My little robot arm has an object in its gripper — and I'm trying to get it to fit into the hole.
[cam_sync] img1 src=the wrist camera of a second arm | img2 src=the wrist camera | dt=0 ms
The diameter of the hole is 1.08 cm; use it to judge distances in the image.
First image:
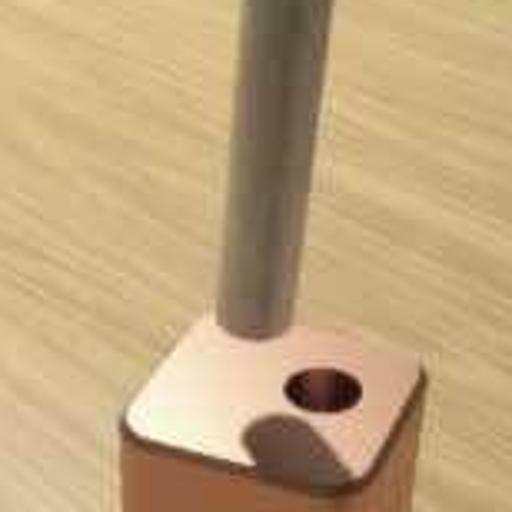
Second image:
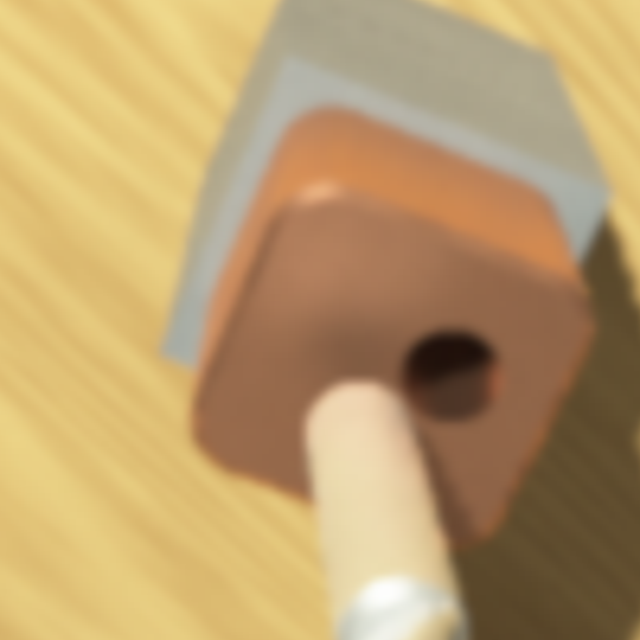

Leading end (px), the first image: (253, 325)
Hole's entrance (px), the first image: (322, 390)
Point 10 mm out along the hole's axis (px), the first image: (327, 328)
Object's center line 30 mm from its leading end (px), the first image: (276, 100)
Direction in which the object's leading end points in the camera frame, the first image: [-0.04, 0.75, 0.66]
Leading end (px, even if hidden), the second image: (358, 428)
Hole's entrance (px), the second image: (451, 376)
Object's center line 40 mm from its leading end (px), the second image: (394, 603)
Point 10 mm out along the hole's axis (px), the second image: (456, 414)
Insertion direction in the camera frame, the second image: [-0.06, -0.44, 0.89]
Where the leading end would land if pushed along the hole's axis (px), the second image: (357, 385)
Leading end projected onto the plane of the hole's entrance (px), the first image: (250, 394)
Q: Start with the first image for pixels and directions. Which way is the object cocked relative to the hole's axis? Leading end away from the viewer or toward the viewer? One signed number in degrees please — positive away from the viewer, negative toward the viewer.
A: -3.3
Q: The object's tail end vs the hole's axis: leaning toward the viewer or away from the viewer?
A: Away
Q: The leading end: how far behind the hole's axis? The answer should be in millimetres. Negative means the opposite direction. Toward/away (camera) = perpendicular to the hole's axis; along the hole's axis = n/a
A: -1.8
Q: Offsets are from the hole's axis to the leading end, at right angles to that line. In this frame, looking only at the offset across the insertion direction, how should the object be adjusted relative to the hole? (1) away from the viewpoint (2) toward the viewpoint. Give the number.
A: 1
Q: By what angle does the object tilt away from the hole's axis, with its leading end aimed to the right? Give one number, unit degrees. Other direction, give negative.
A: -3.4
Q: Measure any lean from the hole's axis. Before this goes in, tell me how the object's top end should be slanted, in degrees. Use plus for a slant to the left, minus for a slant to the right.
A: +3.4°
